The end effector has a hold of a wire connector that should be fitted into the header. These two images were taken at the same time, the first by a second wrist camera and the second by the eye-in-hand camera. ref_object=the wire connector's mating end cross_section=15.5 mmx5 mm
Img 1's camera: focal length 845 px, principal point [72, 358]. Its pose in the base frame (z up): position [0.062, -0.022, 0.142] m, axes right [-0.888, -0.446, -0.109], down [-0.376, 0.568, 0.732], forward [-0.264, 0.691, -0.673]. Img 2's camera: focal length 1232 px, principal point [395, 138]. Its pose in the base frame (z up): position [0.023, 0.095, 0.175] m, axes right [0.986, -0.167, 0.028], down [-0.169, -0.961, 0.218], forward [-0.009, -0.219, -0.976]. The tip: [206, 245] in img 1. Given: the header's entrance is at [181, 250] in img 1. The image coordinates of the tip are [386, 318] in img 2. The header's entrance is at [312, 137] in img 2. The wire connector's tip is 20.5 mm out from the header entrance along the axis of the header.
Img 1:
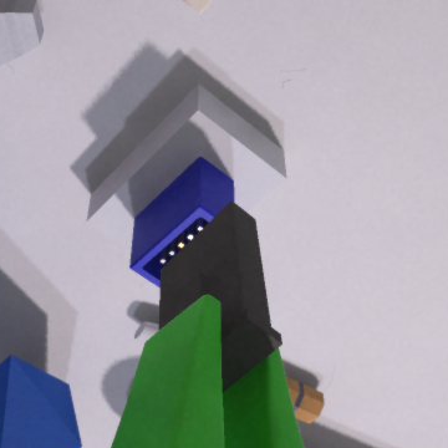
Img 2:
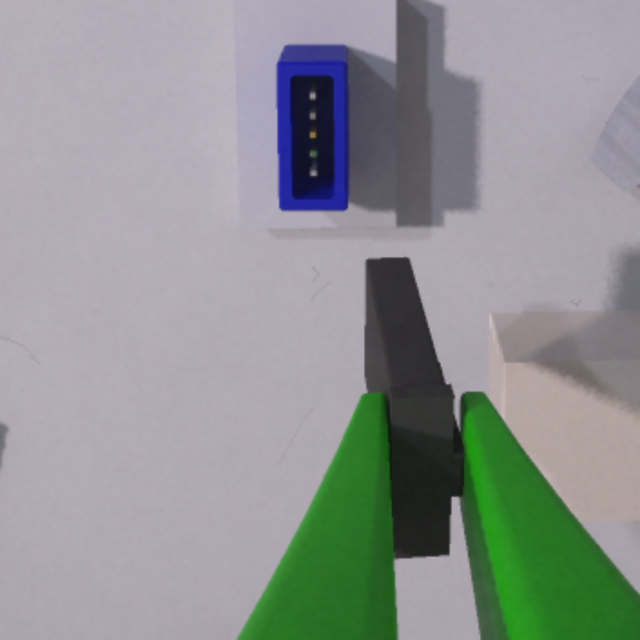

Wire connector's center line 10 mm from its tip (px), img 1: [208, 282]
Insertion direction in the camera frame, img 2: [-0.03, -0.22, 0.98]
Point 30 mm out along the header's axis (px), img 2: [301, 201]
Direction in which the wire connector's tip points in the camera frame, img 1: [0.10, -0.62, 0.78]
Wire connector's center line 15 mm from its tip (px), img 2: [402, 390]
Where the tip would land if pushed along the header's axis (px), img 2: [383, 261]
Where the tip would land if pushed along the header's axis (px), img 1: [207, 164]
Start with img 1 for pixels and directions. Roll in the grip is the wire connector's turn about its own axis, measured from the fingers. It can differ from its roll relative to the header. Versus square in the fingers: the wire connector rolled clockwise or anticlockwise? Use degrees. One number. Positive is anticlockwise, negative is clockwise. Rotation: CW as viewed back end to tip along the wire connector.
0
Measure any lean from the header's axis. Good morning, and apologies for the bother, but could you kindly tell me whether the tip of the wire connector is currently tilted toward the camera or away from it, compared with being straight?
Away
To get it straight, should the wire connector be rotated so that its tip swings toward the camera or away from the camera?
Toward the camera
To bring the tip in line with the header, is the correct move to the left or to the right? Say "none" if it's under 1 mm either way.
Left
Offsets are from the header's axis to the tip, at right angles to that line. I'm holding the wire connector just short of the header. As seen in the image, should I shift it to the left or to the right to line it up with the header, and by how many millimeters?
To the left, 4.1 mm
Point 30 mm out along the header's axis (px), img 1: [176, 375]
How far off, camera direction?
18.1 mm too close to the camera.
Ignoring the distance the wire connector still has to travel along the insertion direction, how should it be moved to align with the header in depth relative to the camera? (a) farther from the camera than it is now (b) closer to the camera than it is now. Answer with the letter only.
a
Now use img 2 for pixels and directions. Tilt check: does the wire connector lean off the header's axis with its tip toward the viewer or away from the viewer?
Toward
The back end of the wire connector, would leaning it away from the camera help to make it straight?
No
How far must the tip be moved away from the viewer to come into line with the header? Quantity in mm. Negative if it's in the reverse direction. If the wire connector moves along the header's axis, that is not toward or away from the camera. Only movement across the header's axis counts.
-15.9
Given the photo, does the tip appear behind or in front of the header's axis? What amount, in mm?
15.9 mm behind
